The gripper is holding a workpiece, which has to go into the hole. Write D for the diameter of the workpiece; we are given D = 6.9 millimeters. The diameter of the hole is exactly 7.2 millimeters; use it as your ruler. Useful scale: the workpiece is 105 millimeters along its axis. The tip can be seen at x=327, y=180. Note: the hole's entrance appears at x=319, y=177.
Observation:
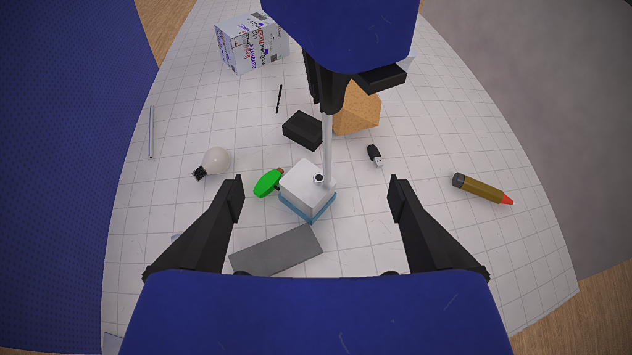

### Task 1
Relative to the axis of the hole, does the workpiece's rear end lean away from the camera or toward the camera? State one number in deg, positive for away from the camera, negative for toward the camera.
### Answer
-1

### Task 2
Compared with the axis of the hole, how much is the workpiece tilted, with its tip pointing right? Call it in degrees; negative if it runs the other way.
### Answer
4

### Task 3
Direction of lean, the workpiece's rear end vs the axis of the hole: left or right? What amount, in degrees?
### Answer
4° left

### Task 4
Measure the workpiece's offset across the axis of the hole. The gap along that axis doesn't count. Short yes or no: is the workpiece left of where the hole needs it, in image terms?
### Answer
No

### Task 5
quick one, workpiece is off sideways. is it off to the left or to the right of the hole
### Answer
to the right

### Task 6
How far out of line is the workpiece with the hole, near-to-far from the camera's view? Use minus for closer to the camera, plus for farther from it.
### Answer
-2.2 mm

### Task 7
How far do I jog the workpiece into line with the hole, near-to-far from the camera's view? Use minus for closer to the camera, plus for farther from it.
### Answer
+2.2 mm

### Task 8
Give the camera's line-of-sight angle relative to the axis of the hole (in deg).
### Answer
32

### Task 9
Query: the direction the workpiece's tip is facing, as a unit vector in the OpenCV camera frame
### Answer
[0.04, 0.51, 0.86]

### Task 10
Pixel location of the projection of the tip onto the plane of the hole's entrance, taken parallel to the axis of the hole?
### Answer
x=327, y=180

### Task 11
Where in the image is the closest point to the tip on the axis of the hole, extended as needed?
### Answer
x=319, y=177

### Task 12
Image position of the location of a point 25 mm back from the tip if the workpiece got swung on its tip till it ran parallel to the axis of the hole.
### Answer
x=329, y=165

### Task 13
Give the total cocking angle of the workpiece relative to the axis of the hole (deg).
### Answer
5
